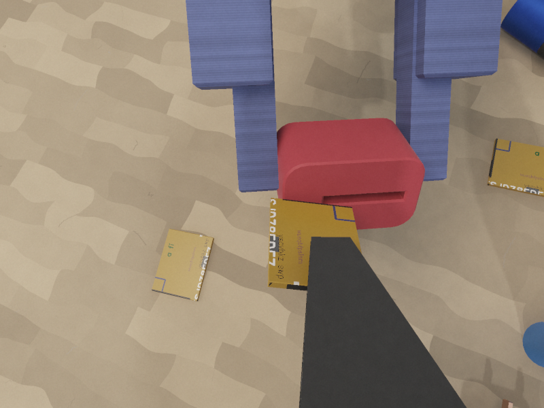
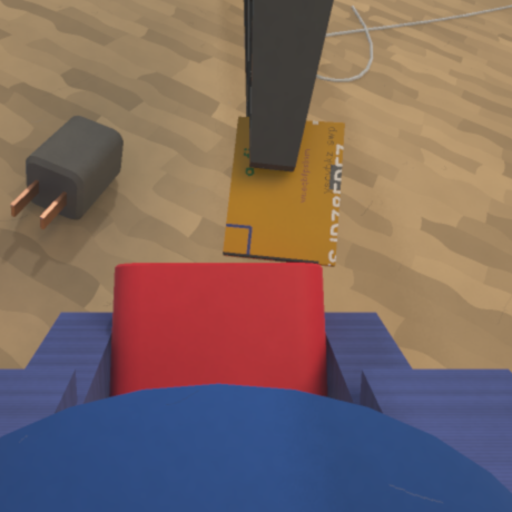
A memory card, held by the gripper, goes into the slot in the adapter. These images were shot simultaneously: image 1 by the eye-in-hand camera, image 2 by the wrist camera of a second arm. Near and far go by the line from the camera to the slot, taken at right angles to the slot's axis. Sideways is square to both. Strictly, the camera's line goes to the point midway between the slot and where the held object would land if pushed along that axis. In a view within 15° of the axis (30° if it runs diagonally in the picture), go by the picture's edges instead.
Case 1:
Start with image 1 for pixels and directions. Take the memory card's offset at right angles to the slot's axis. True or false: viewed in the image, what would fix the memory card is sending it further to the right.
True
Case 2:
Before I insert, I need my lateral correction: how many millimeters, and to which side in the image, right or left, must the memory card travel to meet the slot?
15.3 mm, right
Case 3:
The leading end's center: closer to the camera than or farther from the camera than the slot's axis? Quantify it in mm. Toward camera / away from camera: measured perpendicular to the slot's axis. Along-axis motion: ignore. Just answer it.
closer, 6.1 mm
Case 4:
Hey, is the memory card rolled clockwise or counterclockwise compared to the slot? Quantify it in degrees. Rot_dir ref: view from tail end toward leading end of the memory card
clockwise, 8 deg
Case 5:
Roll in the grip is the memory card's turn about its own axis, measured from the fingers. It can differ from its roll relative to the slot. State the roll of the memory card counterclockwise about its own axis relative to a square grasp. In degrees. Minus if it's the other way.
-8
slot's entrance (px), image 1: (364, 198)
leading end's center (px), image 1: (311, 204)
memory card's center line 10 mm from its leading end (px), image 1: (313, 227)
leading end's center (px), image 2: (278, 261)
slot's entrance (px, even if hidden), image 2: (201, 268)
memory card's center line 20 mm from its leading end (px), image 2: (286, 171)
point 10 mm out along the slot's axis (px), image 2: (201, 222)
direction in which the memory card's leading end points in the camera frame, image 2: [-0.11, 0.97, -0.22]
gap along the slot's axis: 1.5 mm
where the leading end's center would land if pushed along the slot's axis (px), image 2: (278, 268)
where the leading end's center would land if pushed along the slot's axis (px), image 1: (310, 201)
